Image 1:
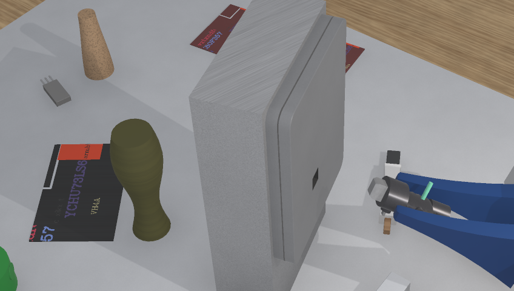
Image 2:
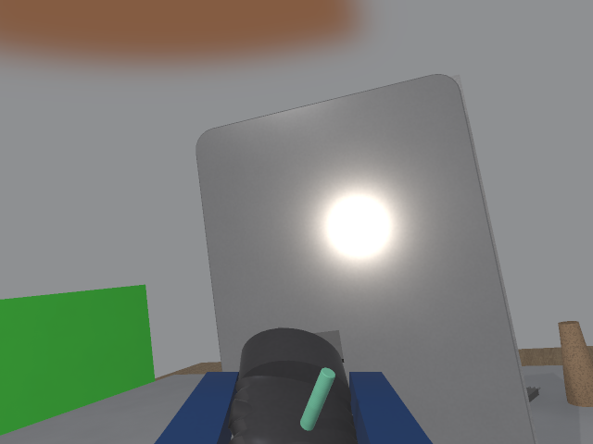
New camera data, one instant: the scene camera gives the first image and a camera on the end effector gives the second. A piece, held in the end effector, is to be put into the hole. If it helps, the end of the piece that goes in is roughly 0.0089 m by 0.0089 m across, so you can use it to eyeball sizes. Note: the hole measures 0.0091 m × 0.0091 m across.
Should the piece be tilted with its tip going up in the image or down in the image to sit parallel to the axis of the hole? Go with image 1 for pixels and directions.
Down
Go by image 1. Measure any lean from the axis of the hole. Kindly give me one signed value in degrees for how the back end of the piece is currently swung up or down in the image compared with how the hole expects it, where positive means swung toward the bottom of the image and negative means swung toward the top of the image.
+6.1°
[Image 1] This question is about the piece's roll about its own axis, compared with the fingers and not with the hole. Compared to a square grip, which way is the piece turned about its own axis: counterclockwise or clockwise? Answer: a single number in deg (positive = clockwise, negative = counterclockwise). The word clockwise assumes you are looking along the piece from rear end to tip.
18.8
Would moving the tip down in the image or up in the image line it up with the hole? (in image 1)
Down
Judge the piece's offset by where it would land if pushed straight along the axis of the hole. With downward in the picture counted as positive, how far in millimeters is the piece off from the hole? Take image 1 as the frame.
-3.3 mm
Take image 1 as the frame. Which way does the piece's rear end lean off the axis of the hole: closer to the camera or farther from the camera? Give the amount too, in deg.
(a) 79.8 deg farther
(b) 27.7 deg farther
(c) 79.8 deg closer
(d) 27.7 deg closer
b
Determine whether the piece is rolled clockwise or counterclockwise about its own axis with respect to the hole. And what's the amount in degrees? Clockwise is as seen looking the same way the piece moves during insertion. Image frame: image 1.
Clockwise, 29.7 deg
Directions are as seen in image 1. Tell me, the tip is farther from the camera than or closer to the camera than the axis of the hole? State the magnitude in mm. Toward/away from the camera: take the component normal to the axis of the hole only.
Closer, 5.7 mm
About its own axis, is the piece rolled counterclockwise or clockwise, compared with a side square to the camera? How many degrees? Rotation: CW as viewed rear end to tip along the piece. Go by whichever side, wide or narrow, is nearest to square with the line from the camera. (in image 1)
Counterclockwise, 18.8 deg
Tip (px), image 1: [371, 186]
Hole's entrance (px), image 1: [315, 179]
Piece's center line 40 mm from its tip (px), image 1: [440, 213]
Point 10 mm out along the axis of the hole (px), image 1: [333, 183]
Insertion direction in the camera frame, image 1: [-0.93, -0.23, 0.30]
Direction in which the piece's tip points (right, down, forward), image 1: [-0.92, -0.35, -0.18]
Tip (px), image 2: [291, 344]
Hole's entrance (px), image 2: [325, 348]
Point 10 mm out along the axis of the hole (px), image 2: [319, 355]
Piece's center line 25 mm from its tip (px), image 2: [298, 431]
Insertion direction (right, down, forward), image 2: [0.24, 0.10, 0.97]
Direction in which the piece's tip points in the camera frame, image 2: [-0.06, -0.29, 0.96]
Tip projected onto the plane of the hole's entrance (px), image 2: [318, 325]
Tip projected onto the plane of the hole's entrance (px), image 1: [314, 172]
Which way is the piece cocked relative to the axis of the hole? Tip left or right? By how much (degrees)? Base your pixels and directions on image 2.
Left, 16.4 deg
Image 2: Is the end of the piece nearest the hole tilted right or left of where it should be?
left
